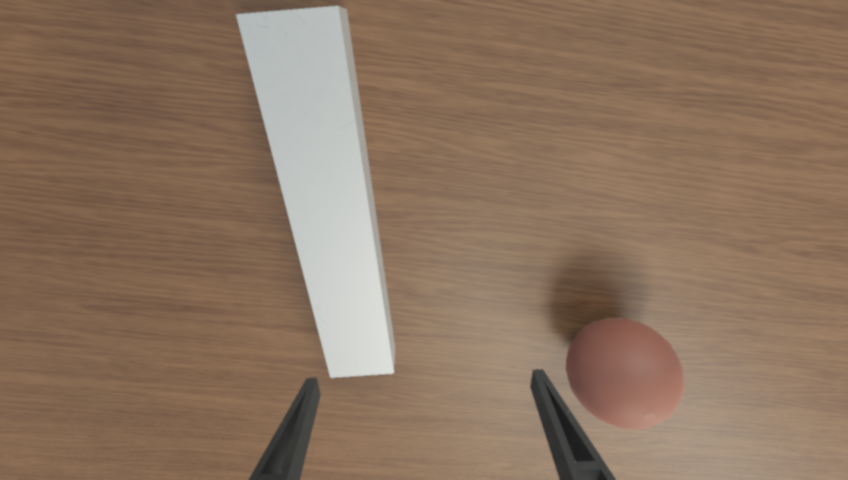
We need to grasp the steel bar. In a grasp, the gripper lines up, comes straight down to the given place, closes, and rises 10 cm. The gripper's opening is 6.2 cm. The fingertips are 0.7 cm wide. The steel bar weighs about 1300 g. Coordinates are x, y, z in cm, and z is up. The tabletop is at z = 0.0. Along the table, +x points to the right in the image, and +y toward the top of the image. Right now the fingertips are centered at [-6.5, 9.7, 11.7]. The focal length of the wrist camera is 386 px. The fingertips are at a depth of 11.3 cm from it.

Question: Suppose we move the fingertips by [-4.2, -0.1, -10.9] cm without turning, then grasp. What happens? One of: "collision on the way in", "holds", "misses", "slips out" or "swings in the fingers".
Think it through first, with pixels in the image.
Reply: Open fingertips: [284, 227] and [399, 223]
Their height above the table: 0.8 cm
Way in: clear.
The fingers overlap it by 1.3 cm from their tips.
Width at the pads: 3.9 cm
Once gripped, the pads press on it head-on.
Weight: about 1300 g
Center of mass: [337, 226], 0.1 cm horizontally from the middle of where it's gripped
The pads can hold that.
Answer: holds
